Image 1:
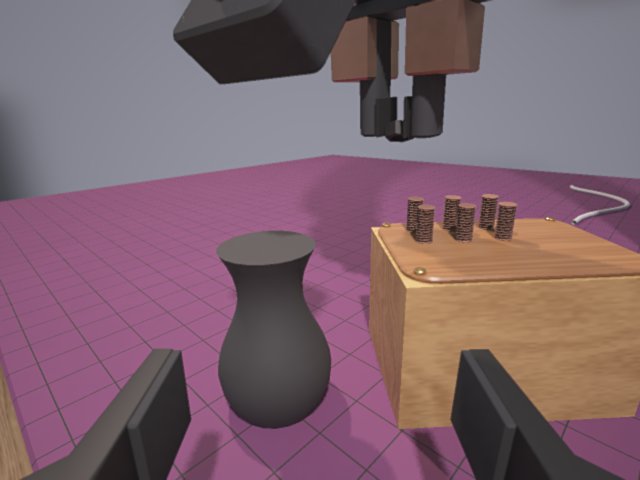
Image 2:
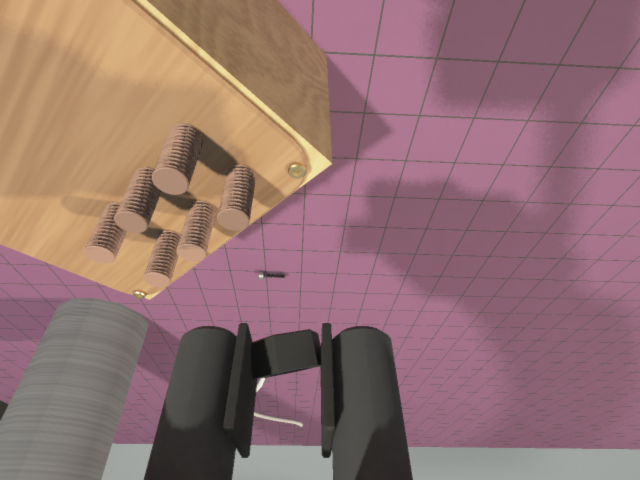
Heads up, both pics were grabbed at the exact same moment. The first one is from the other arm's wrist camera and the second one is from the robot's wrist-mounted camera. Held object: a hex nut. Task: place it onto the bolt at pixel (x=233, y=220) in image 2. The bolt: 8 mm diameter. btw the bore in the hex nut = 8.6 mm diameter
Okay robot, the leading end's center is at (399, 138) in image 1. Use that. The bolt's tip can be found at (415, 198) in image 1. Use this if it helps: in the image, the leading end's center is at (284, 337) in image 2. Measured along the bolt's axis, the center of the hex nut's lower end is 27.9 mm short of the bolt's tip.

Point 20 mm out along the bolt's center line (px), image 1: (418, 156)
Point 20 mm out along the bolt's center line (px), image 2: (219, 291)
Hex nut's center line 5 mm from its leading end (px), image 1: (399, 128)
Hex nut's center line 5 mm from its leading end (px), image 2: (288, 362)
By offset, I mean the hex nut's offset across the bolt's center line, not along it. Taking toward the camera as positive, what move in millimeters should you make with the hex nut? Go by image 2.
2 mm
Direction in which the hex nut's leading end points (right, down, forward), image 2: [-0.19, -0.92, 0.34]
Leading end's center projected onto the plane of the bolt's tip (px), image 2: (289, 234)
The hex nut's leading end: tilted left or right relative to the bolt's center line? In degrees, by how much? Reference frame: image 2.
14° left
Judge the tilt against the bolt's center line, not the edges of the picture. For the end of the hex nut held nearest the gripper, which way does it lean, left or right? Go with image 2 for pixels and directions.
right
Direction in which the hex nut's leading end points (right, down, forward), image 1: [-0.04, 1.00, -0.04]
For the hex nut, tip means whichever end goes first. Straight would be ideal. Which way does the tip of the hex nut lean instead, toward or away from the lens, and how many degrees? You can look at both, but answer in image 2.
Toward the lens, 17°
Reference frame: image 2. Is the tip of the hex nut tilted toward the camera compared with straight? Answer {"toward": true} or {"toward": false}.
{"toward": true}
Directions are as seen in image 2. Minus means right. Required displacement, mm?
14 mm
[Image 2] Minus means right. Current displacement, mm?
-14 mm
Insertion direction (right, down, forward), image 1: [0.03, 0.94, 0.33]
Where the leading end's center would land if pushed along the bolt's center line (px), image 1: (396, 193)
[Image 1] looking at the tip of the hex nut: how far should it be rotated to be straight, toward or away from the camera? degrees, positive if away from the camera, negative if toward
+22°
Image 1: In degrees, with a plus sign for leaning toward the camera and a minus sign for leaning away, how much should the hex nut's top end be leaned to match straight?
+22°
